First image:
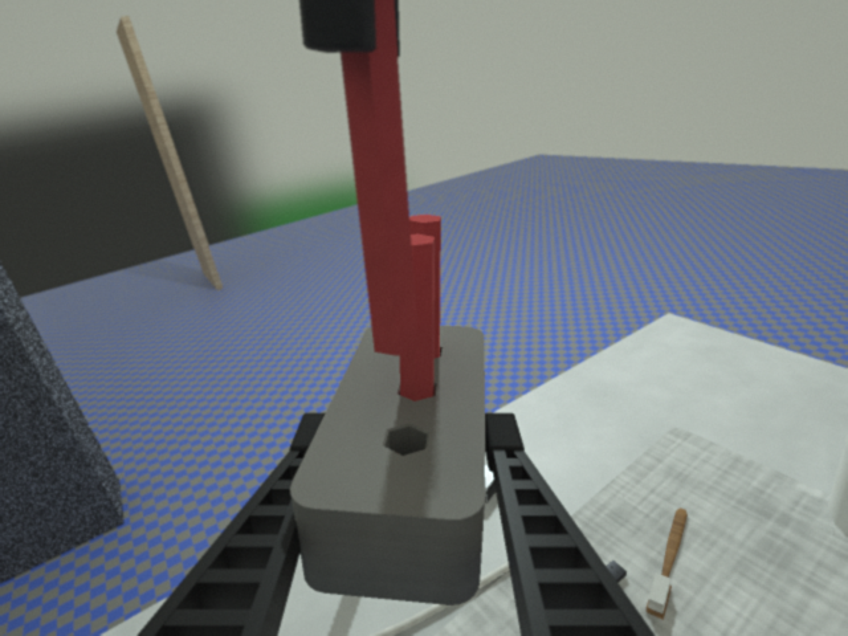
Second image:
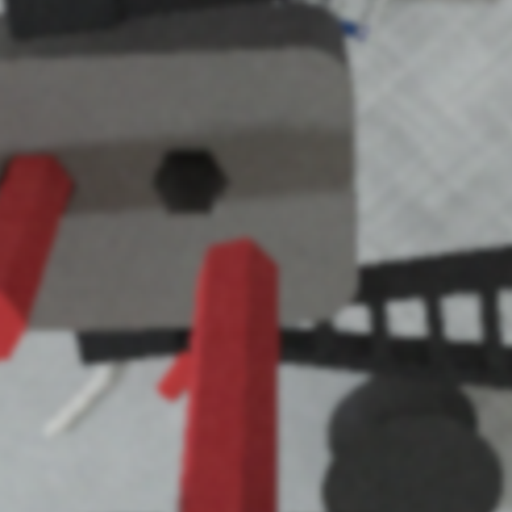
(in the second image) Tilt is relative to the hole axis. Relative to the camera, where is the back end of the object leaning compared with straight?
Away from the camera

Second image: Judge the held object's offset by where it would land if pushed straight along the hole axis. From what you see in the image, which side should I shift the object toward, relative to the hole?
The left

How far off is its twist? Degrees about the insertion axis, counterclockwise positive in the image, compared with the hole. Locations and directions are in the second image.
+11.4

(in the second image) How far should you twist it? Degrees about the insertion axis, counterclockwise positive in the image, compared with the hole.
-11.4

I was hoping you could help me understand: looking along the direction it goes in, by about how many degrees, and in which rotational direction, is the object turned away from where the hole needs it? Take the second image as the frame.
11.4° counterclockwise
